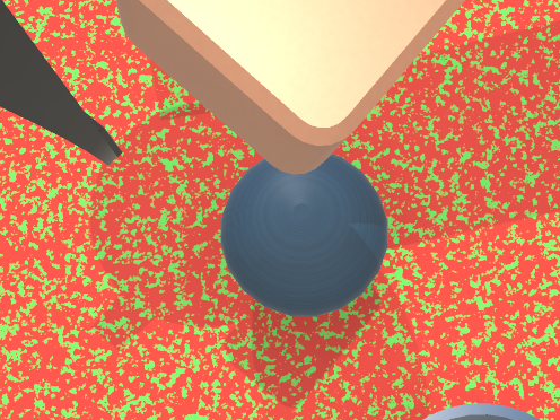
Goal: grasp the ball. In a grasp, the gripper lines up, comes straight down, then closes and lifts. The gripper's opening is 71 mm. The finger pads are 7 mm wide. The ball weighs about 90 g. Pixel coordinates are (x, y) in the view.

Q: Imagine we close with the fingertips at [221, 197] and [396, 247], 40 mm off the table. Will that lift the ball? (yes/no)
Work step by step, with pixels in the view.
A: Way in: clear.
The fingers overlap it by 26 mm from their tips.
Width at the pads: 63 mm
Once gripped, the pads press on it about 10° from head-on.
Weight: about 90 g
Center of mass: [304, 233], 3 mm horizontally from the middle of where it's gripped
The pads can hold that.
Answer: yes
